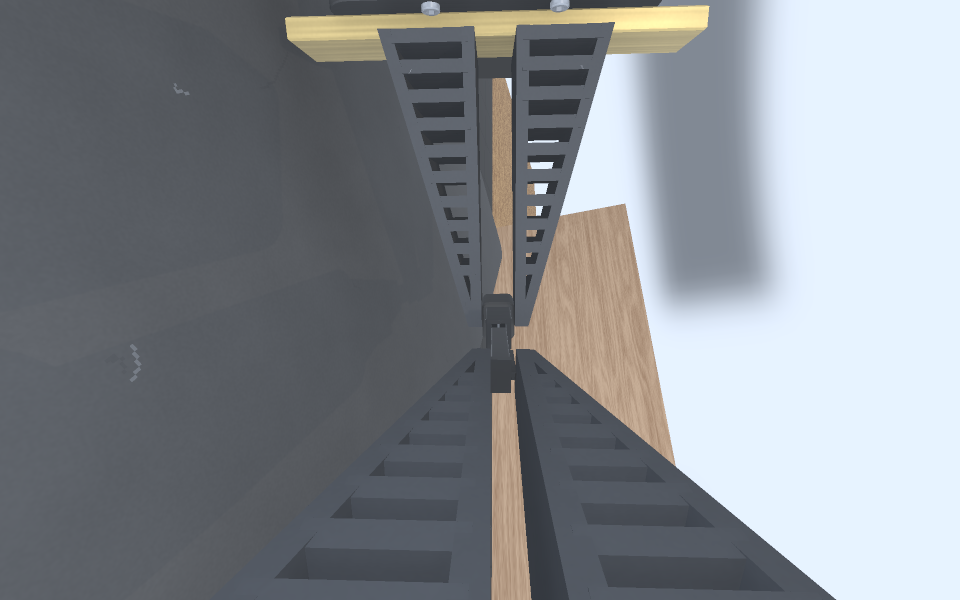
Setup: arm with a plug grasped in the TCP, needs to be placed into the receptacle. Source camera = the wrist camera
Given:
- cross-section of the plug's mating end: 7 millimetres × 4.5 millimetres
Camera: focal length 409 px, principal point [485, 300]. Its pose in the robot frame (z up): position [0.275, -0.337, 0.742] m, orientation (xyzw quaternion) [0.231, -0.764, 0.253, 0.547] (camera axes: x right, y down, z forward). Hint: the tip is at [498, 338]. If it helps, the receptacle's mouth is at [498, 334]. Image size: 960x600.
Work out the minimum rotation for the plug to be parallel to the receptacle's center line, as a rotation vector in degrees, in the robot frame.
[-1, 0, 3]
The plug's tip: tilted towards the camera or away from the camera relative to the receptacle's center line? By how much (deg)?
away, 2.9 degrees
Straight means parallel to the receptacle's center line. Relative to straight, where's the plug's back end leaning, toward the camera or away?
It's leaning toward the camera.
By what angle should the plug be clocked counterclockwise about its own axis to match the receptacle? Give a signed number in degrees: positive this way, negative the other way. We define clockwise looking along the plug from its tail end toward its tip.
2.0
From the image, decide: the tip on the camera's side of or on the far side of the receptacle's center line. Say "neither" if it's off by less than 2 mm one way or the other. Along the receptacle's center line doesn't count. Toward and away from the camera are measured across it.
neither
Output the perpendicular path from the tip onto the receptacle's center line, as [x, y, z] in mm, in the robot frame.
[-0.1, 0.0, 0.1]
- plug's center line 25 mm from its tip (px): [500, 371]
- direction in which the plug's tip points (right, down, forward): [0.01, -0.23, 0.97]
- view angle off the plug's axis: 18.9 degrees
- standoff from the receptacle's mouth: 3.0 mm
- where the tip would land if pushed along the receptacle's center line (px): [498, 334]
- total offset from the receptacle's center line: 0.1 mm
